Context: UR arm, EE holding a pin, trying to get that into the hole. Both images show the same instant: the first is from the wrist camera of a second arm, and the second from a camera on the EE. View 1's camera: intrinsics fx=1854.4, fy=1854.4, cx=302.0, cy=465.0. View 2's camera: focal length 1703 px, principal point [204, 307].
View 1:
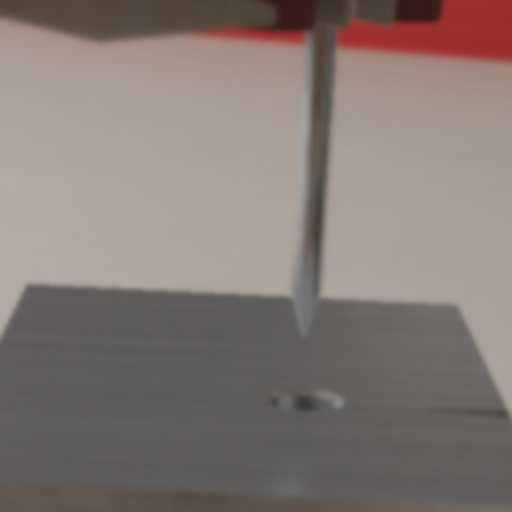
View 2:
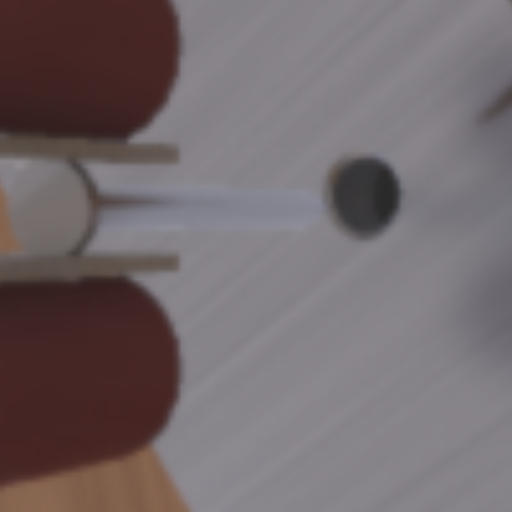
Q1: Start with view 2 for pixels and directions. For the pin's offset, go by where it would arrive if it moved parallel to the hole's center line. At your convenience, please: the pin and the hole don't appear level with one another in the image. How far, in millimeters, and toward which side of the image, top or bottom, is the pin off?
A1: Toward the bottom, 0.9 mm
